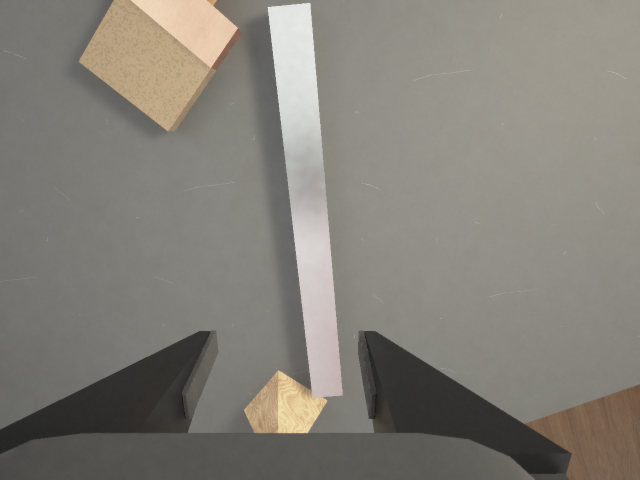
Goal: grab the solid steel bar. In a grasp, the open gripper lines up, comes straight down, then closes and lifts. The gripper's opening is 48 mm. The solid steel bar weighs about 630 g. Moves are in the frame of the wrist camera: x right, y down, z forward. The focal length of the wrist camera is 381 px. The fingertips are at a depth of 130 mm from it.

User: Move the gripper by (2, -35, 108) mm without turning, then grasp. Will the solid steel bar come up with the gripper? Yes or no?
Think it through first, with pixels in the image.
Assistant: Open fingertips: (267, 238) and (344, 238)
Their height above the table: 22 mm
Way in: clear.
Between the pads: nothing. They close 9 mm short of it.
Answer: No

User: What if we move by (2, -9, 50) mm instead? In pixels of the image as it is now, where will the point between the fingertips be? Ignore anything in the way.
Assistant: (300, 294)

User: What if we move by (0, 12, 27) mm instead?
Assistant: (293, 353)

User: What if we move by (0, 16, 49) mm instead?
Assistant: (296, 346)

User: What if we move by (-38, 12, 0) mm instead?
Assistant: (177, 376)
